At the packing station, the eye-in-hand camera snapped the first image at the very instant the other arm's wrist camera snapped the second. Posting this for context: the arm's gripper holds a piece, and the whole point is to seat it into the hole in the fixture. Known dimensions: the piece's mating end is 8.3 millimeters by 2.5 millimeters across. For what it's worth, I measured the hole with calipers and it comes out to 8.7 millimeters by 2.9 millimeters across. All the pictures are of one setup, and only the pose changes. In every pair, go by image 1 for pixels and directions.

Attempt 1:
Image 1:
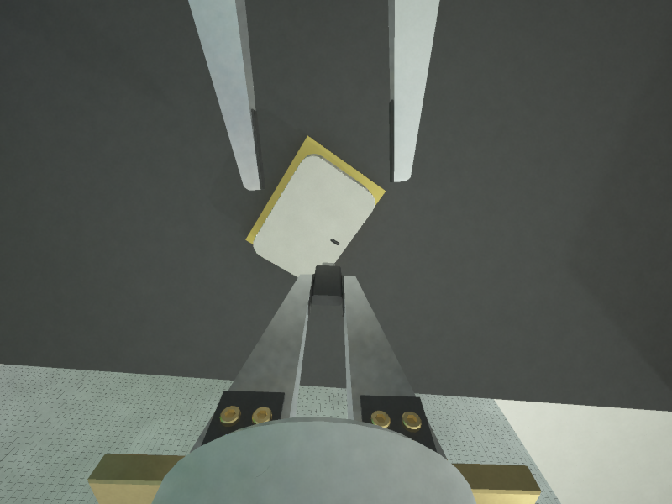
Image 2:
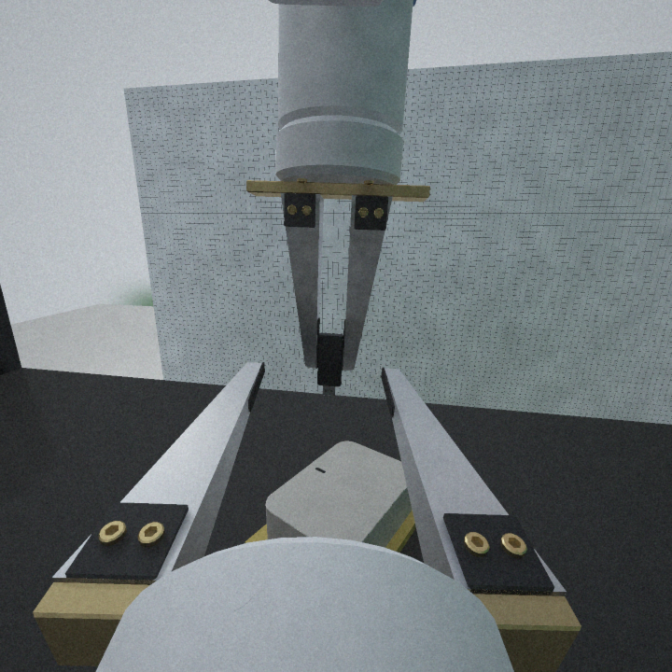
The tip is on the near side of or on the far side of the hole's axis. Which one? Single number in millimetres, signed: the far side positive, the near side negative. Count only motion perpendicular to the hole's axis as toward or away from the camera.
-8
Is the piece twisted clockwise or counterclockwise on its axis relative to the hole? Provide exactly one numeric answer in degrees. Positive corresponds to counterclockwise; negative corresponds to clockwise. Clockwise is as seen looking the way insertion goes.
31
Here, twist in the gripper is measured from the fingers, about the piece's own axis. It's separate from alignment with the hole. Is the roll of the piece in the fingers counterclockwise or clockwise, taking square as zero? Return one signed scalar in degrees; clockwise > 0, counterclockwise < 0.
0
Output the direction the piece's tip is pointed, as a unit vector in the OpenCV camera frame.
[0.00, -0.41, 0.91]
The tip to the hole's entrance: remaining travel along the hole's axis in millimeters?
62 mm

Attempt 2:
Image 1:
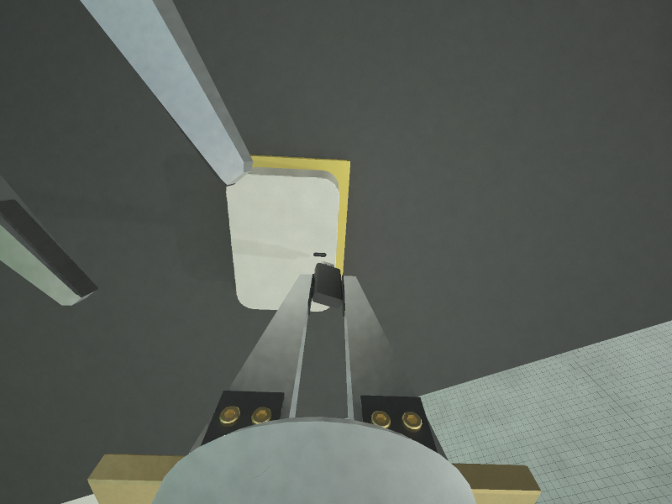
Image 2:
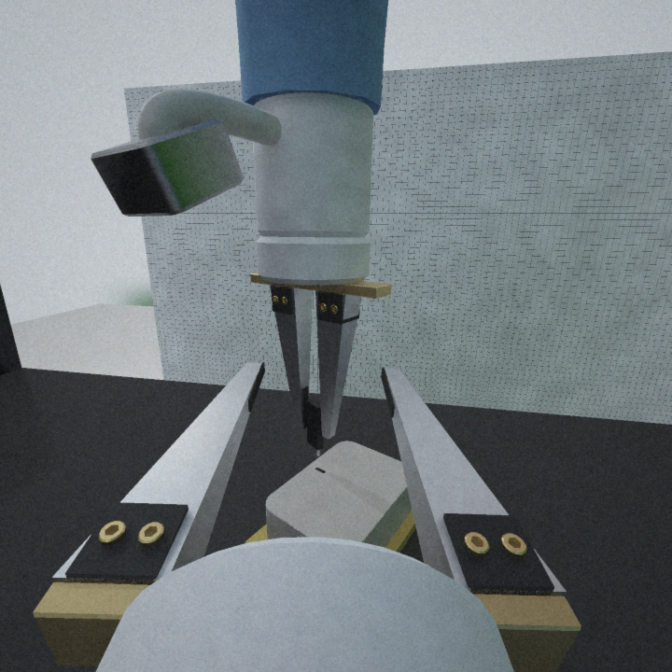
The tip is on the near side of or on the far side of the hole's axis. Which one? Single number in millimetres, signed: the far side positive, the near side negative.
1
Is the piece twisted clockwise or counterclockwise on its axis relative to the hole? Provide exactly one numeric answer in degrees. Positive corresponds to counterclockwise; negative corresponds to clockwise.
-17
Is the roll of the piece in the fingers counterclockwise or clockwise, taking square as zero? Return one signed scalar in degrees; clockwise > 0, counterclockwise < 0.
17
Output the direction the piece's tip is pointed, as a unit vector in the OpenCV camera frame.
[-0.02, -0.42, 0.91]
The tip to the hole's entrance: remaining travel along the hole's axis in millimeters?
10 mm

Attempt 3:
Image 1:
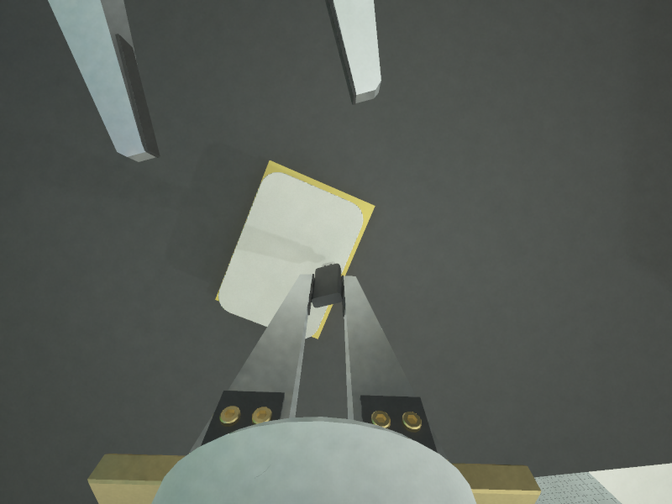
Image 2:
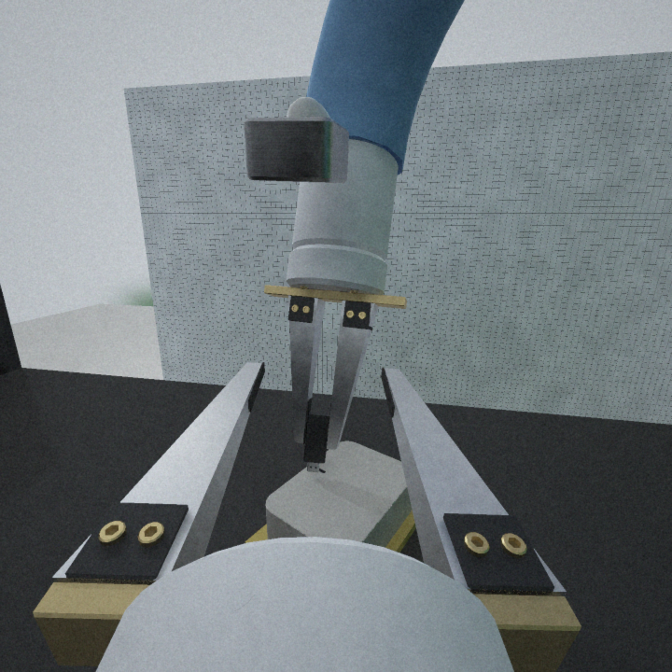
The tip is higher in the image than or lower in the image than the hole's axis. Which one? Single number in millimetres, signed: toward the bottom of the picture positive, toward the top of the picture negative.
-7
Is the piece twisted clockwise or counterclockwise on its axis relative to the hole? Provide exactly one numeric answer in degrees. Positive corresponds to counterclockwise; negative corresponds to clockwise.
39
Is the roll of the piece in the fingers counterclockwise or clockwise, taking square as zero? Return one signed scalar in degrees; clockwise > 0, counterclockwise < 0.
-18
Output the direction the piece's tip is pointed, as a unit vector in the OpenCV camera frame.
[0.00, -0.41, 0.91]
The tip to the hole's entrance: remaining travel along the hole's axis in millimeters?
4 mm

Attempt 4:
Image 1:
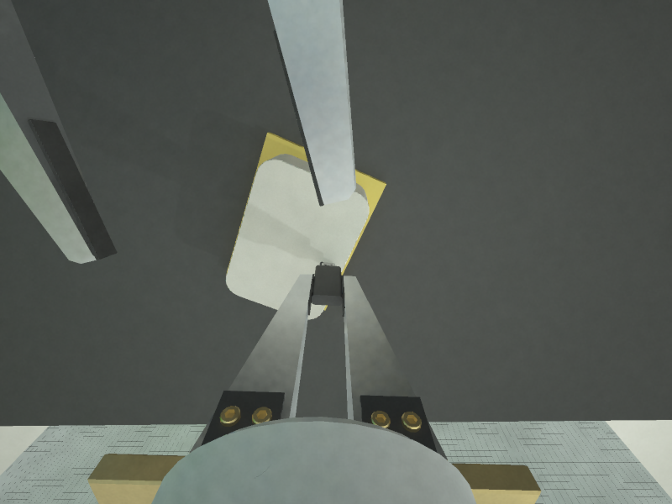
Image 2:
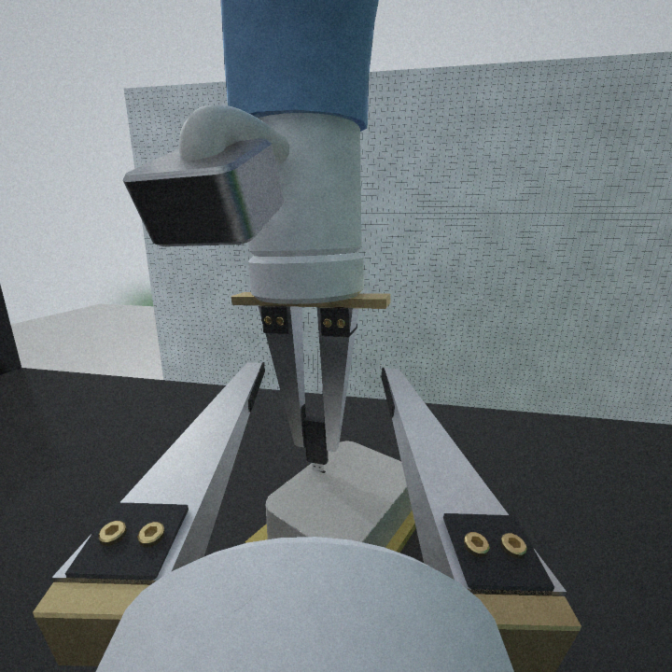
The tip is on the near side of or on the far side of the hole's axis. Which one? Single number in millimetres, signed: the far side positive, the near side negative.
-2
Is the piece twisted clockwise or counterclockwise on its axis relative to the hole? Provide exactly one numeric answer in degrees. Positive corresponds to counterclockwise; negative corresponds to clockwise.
19
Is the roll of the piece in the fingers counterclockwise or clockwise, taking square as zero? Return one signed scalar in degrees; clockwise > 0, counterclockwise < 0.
1
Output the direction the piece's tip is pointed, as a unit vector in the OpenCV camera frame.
[0.00, -0.41, 0.91]
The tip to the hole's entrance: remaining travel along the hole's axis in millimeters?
1 mm

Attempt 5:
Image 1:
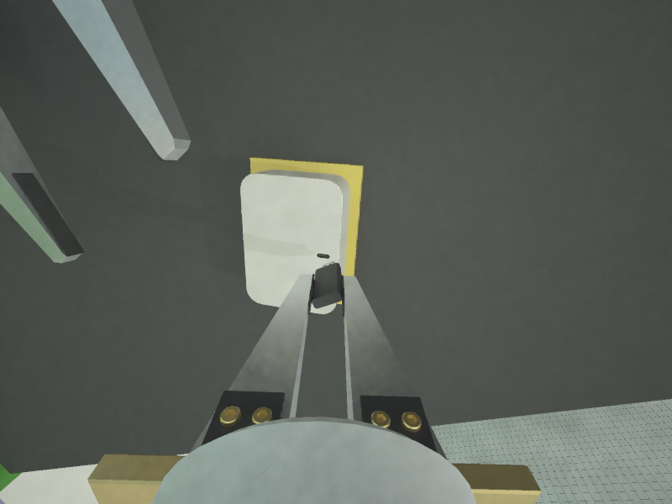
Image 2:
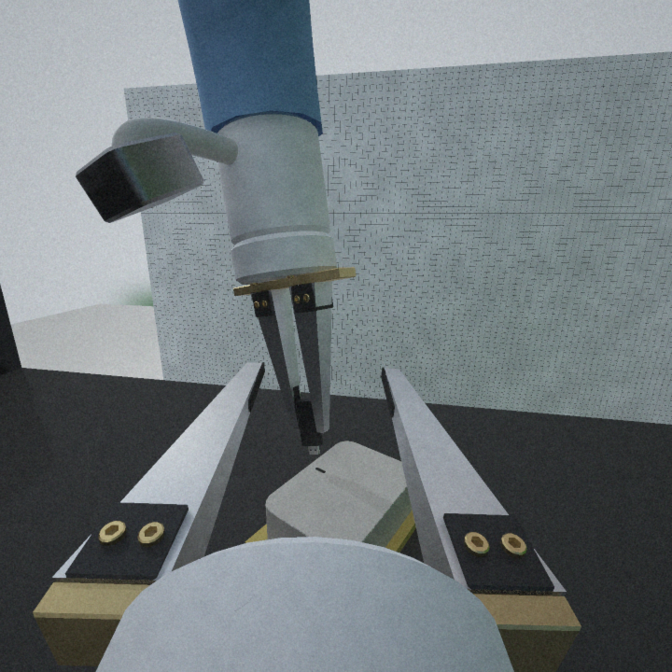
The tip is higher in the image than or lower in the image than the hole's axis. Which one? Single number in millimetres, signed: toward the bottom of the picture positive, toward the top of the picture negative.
1
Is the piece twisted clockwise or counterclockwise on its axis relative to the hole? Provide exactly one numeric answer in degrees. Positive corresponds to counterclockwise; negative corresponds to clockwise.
24
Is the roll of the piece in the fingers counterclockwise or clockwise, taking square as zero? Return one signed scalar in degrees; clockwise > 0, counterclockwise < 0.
-24
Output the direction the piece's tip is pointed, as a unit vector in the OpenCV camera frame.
[0.00, -0.41, 0.91]
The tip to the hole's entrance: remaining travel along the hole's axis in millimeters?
11 mm
